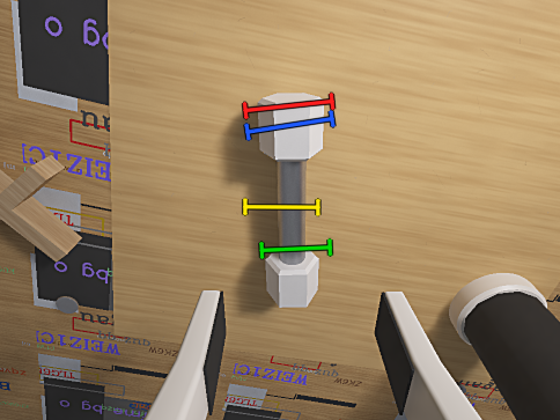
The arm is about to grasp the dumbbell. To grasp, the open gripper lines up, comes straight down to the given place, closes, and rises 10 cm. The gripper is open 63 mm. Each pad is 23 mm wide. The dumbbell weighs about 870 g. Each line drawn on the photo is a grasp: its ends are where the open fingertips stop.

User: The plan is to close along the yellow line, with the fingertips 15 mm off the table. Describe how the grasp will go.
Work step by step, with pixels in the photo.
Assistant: Open fingertips: (245, 206) and (317, 207)
Way in: clear.
The fingers overlap it by 18 mm from their tips.
Width at the pads: 24 mm
Once gripped, the pads press on it head-on.
Weight: about 870 g
Center of mass: (291, 208), 2 mm horizontally from the middle of where it's gripped
The pads can hold that.
Answer: It's held firmly, and lifts cleanly.
